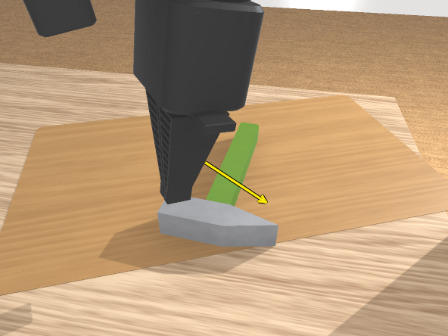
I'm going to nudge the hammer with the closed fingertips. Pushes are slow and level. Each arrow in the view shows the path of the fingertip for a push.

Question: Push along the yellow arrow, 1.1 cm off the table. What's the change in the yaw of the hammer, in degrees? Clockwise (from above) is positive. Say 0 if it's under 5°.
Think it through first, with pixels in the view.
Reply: The push goes from (205, 162) to (265, 201).
In the view, it goes mostly right.
The center of mass is at (210, 215).
The push's line passes above the center of mass.
Pushing right, above the center of mass, turns it clockwise.
Answer: 56
